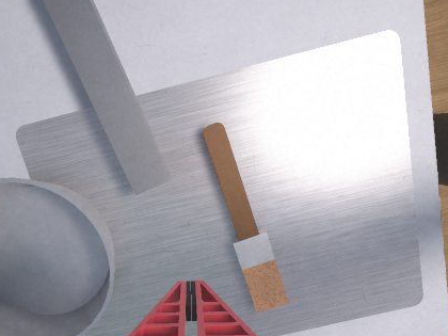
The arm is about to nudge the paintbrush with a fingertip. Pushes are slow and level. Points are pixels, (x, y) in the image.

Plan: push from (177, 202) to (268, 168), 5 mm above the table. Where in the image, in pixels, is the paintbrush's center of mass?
(246, 230)

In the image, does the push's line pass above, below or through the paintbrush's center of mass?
Above it

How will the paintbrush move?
It slides, and turns clockwise by about 30° (seen from above).
